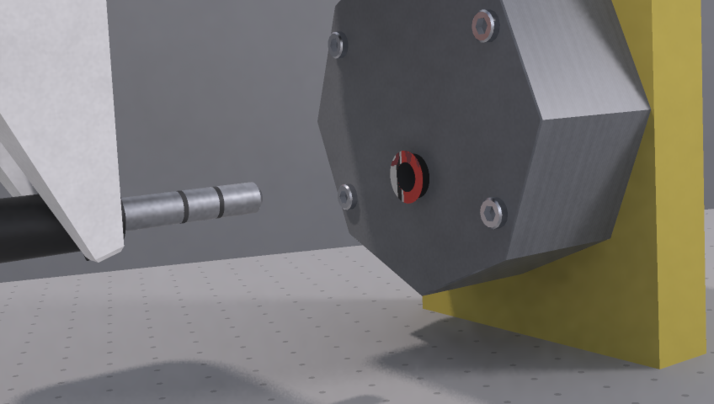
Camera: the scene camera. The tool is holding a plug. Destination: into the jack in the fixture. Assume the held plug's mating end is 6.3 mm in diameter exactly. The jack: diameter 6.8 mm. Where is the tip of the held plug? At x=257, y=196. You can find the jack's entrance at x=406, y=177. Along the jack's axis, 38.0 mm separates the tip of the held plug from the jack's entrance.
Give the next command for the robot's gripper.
It's lined up and straight, so slide it straight in.
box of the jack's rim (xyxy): [397, 162, 415, 192]
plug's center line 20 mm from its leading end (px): x=165, y=209
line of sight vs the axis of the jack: 53°
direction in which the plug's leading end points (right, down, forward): [0.82, -0.12, 0.56]
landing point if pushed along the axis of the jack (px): x=405, y=177
